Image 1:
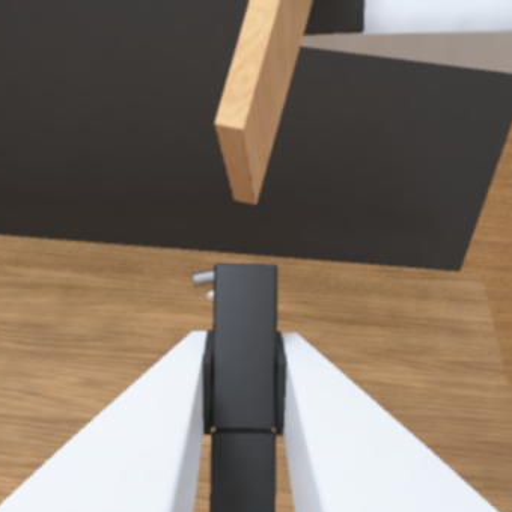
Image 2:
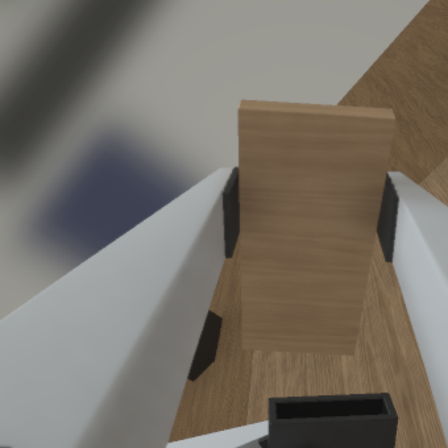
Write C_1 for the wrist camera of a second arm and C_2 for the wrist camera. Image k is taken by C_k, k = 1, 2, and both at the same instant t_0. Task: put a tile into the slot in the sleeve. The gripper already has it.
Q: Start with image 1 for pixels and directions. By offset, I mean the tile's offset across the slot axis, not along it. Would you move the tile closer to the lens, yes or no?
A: No
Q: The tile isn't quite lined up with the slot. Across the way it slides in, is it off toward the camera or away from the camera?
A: toward
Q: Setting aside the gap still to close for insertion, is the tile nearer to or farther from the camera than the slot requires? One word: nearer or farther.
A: nearer
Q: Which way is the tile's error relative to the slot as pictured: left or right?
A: Left
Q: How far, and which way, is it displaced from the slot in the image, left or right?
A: 2 mm left
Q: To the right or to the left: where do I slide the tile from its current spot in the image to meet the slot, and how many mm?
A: To the right, 2 mm
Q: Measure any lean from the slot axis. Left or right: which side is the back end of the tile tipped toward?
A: Right
